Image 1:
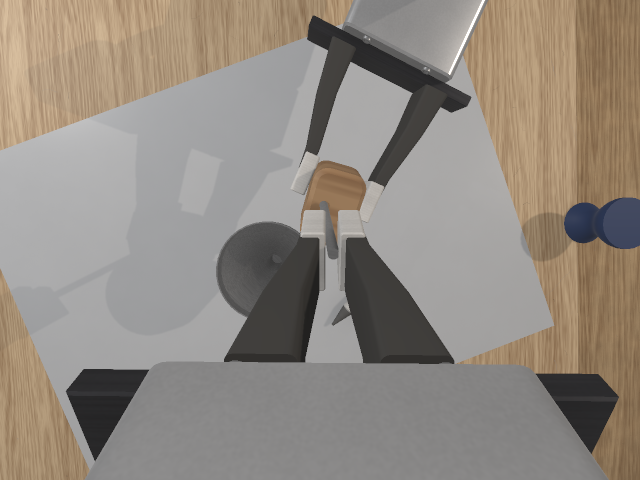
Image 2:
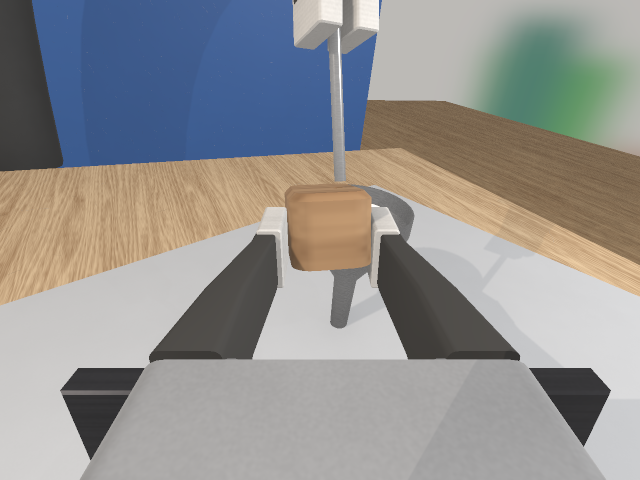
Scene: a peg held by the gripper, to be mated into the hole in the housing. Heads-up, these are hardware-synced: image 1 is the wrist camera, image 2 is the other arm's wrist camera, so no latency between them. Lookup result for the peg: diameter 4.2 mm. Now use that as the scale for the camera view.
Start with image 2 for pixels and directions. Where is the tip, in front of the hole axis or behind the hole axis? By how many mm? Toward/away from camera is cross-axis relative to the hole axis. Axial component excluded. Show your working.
Image 2: tip at [340, 180], hole at [336, 187]
Image 1: tip at [323, 204], hole at [325, 205]
Let g be the gap along the axis, d the offset away from image 2's camera, and s the offset to the right in image 2
s ≈ 1.3 mm
In image 2 it looks 2.4 mm out along the axis: 1.0 g + 0.09 d = 2.4
In image 1 it looks -0.4 mm out along the axis: 0.28 g + 0.79 d - 0.54 s = -0.4
Solving: g = 2.4 mm, d = -0.5 mm
Answer: In front, 0.5 mm
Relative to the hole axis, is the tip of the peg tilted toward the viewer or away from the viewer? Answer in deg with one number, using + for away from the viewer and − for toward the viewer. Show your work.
If it were straight, the peg would be seen about 86° from end-on
It's seen about 85° from end-on
Its tail end leans 86 - 85 = 1° toward the viewer, so its tip points away from the viewer
Answer: 1
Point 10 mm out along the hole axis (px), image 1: [325, 211]
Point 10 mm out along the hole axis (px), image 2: [336, 159]
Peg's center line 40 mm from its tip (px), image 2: [335, 61]
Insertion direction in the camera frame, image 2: [0.03, 0.97, 0.23]
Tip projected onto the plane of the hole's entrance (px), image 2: [340, 187]
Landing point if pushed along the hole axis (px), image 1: [323, 203]
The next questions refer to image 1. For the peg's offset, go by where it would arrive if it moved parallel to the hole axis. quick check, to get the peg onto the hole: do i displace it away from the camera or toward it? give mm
away from the camera, 1.2 mm
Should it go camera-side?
No.
